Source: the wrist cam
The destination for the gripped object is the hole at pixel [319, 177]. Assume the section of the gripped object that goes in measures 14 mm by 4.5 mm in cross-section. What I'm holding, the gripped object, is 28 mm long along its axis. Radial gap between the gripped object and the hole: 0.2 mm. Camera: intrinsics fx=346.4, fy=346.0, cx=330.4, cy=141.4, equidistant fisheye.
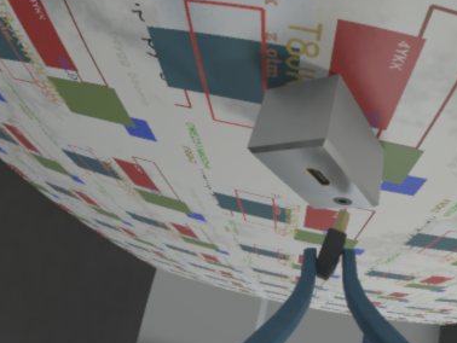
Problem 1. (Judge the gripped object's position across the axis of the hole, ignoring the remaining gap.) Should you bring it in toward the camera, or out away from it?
In toward the camera

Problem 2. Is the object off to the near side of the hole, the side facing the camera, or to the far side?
far

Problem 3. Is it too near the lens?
No

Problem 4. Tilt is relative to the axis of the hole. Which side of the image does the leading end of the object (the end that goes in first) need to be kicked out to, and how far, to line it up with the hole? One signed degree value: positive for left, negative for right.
10°

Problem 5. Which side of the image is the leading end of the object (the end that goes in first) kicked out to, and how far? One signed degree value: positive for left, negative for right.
-10°

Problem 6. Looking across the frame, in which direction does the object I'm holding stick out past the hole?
To the right.

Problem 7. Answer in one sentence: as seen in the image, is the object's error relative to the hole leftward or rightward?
Its error is rightward.

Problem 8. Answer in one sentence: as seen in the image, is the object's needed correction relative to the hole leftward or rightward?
Its needed correction is leftward.
